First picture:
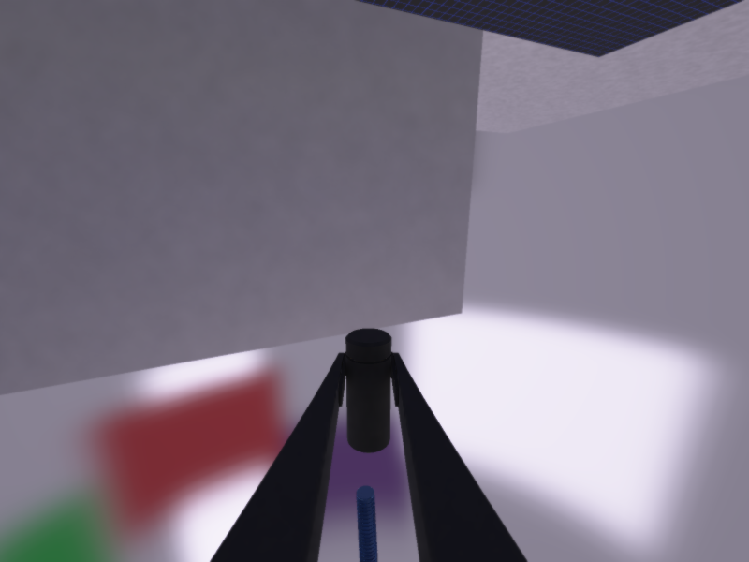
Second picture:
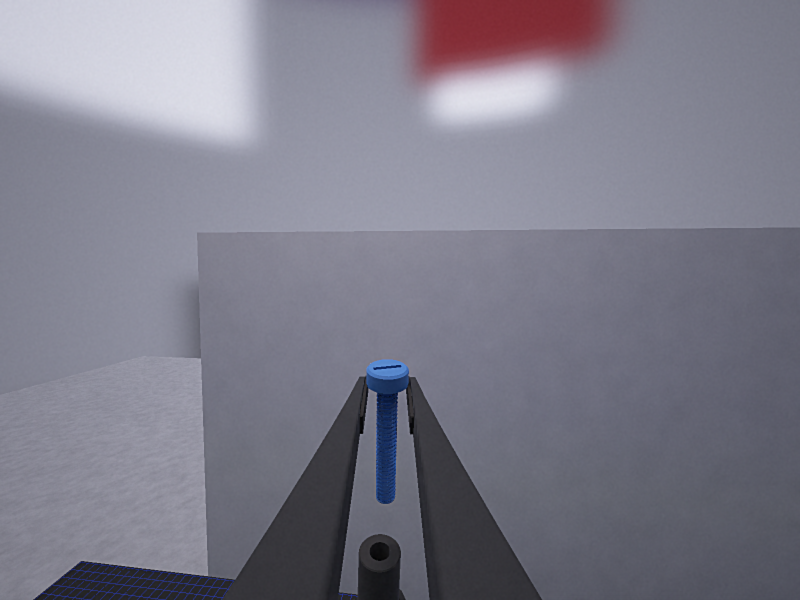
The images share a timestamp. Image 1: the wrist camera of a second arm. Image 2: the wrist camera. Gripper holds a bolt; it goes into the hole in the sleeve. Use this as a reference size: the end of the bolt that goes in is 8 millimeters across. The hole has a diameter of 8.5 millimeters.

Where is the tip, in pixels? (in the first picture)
(365, 492)

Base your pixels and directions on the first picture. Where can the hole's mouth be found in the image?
(368, 438)

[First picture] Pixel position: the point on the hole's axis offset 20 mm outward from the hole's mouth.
(368, 480)

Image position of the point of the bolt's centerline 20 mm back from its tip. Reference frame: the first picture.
(367, 536)

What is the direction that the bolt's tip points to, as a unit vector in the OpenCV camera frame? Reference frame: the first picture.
[-0.04, -0.99, -0.09]

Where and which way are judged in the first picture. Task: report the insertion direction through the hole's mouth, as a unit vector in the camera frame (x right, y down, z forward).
[0.00, -0.98, -0.19]

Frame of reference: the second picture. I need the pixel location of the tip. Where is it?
(385, 496)

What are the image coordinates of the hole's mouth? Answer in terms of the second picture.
(379, 551)

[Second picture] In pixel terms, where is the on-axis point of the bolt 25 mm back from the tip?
(386, 442)

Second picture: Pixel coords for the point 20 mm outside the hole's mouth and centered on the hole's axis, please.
(381, 507)

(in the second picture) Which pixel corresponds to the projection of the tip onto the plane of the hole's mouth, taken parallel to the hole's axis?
(383, 551)

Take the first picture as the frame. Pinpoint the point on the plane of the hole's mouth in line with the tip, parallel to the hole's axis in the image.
(365, 438)

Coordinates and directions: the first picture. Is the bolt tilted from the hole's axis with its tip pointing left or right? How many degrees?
3° left

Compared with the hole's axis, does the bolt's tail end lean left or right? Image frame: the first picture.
right

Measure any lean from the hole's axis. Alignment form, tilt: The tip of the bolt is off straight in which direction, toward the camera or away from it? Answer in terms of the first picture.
The tip is off straight by 6° away from the camera.

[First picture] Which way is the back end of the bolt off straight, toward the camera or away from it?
Toward the camera, by 6°.

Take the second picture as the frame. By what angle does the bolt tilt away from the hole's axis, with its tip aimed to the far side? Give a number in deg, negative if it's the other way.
6

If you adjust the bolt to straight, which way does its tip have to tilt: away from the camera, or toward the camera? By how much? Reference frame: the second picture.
Toward the camera, 6 degrees

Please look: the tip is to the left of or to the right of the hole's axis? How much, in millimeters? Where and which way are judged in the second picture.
1 mm right

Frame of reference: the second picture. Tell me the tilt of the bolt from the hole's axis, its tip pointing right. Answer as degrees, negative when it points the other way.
1

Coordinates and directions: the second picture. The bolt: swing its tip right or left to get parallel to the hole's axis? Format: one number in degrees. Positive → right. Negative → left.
-1
